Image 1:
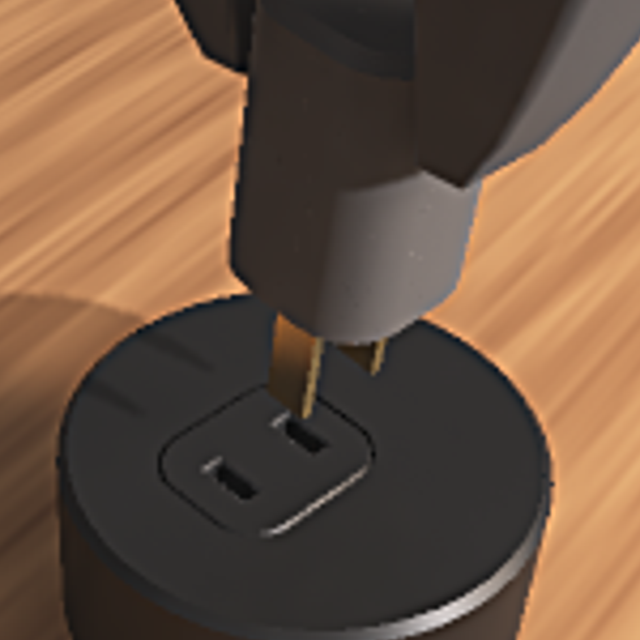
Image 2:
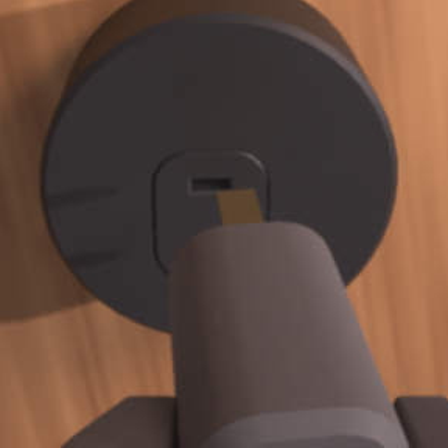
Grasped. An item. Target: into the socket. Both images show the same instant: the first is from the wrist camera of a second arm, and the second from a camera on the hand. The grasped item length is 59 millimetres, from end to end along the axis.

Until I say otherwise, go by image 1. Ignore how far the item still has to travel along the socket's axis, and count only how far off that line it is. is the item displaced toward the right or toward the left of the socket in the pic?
toward the right

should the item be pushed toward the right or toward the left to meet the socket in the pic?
toward the left

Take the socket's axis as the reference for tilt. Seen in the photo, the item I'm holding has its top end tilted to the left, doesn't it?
No

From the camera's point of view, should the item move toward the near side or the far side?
Toward the near side.

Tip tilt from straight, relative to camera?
3° away from the camera.

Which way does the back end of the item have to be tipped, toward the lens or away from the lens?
Away from the lens

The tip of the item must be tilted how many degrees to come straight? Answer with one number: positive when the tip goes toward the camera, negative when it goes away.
+3°
